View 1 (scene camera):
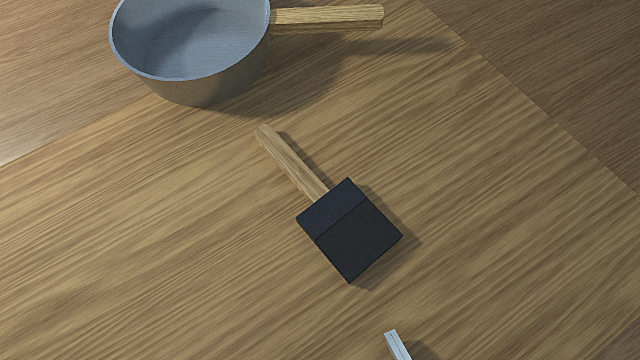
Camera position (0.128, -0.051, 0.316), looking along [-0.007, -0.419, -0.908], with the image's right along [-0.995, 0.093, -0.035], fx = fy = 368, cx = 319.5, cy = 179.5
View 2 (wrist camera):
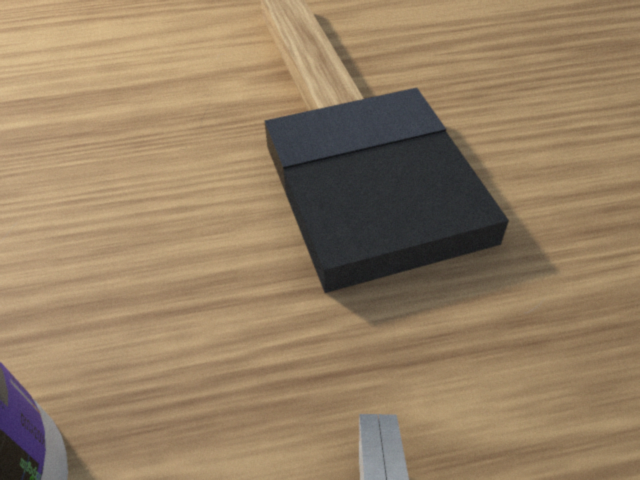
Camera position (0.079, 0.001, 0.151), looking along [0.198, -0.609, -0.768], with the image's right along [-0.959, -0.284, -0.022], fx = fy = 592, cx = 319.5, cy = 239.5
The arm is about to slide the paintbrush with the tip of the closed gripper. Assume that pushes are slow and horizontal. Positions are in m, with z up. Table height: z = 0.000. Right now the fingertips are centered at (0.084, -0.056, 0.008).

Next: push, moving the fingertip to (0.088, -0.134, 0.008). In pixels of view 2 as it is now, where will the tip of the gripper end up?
(419, 206)

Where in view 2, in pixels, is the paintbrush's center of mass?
(348, 128)

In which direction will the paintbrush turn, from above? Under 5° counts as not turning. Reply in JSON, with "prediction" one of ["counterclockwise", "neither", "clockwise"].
{"prediction": "counterclockwise"}
